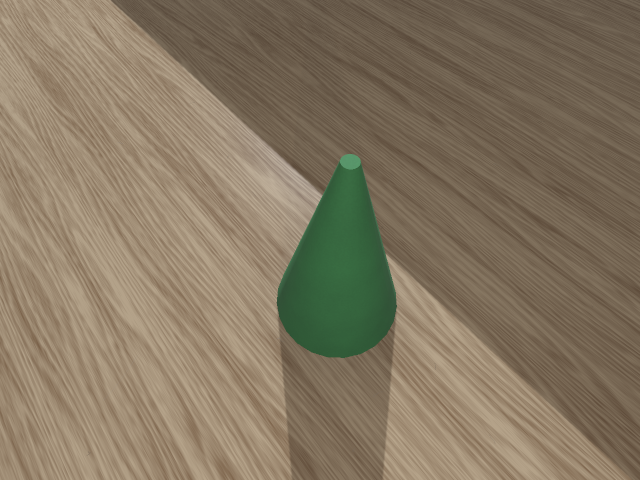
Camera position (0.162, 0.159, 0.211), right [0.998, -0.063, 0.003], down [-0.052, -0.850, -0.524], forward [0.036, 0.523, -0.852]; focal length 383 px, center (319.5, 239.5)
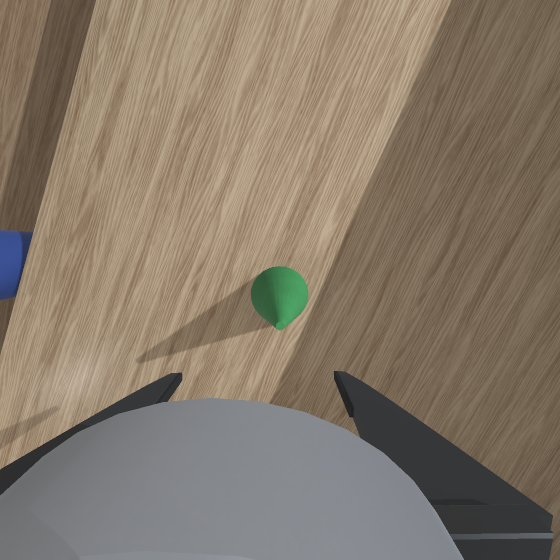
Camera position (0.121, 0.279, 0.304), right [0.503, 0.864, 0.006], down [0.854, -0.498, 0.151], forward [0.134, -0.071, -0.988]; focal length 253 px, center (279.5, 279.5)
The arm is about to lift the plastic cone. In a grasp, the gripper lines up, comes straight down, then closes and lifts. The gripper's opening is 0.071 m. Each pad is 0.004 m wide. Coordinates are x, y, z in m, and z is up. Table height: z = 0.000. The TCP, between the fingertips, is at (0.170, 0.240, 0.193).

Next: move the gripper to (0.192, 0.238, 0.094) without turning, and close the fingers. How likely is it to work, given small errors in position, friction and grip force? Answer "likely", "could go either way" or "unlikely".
unlikely

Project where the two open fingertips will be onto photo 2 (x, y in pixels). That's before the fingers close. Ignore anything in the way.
(238, 337) and (319, 336)

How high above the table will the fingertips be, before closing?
0.094 m

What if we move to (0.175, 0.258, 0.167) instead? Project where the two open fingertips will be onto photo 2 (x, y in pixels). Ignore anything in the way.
(231, 343) and (355, 342)

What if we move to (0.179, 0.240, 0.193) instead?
(192, 389) and (341, 388)

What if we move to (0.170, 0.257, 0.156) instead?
(229, 330) and (345, 329)

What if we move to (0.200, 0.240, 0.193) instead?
(216, 425) and (362, 423)

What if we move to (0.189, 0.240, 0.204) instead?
(195, 423) and (359, 421)

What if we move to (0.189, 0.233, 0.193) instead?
(191, 413) and (338, 411)

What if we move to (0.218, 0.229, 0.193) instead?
(217, 462) and (360, 460)

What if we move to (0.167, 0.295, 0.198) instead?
(281, 315) and (445, 313)
